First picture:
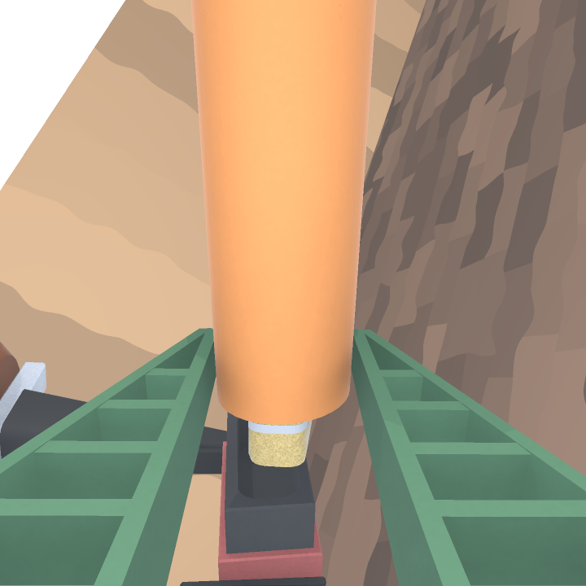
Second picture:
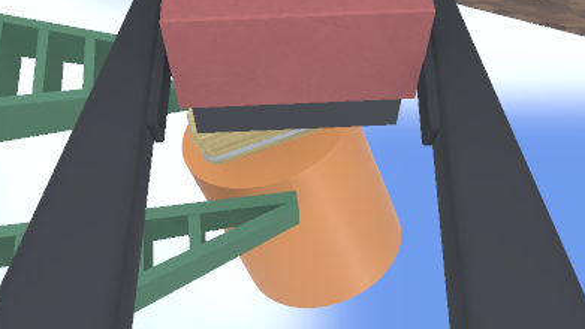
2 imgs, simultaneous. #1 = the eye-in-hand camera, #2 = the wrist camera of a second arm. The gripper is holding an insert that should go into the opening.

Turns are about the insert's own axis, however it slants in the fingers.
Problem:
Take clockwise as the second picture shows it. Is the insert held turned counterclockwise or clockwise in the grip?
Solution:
Counterclockwise

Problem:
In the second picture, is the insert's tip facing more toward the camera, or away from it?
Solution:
Toward

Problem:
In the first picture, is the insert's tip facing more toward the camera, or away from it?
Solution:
Away

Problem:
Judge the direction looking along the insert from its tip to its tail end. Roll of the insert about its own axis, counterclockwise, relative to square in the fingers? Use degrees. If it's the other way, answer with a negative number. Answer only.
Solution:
7

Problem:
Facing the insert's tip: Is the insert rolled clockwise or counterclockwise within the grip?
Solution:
Counterclockwise

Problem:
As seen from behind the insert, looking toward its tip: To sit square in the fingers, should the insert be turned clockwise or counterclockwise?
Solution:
Counterclockwise
